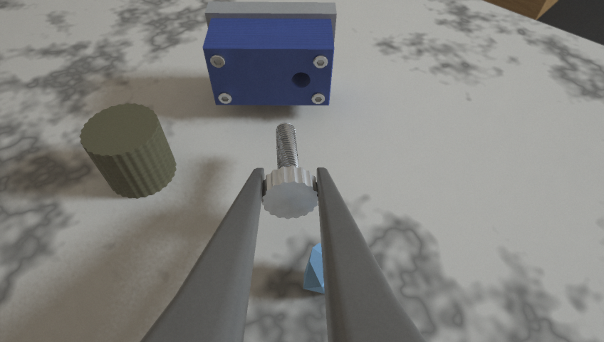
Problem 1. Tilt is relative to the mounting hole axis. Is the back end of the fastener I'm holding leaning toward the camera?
Yes.

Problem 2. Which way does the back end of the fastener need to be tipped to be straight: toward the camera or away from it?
The back end needs to be tipped away from the camera.

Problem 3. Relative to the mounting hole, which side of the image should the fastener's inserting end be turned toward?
Right

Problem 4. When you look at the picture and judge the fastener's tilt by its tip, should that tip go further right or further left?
The tip should go further right.

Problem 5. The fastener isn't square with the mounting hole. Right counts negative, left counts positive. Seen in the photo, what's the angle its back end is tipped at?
-4°

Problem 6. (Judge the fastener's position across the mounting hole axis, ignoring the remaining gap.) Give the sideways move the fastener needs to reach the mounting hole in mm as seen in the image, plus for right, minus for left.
+6.4 mm

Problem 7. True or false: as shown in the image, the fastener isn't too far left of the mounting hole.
False

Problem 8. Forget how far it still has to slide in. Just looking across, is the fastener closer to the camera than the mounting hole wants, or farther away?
farther away

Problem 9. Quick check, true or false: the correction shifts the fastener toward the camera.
True
